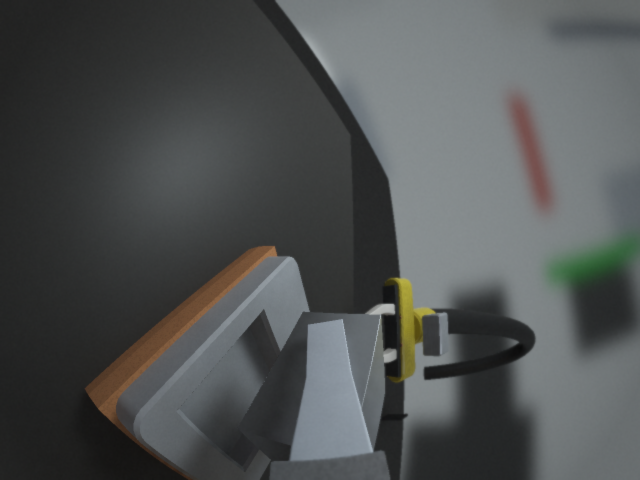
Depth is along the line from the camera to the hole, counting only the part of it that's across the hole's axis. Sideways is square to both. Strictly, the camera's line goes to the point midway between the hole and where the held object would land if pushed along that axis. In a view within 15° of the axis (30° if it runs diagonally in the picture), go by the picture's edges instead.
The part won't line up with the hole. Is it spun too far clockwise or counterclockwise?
It's spun 2° too far counterclockwise.

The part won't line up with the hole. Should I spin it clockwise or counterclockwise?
Spin it 2° clockwise.

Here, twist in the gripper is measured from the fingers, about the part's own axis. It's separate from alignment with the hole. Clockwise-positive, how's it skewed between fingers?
-2°

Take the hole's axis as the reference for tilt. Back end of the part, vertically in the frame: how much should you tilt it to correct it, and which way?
3°, down

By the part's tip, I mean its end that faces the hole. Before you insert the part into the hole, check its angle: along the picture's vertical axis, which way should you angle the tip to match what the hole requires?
Up

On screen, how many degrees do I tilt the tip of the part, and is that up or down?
3°, up

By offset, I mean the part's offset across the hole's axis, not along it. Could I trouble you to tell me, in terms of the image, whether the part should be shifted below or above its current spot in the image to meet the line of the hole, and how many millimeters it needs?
Below, 4.6 mm
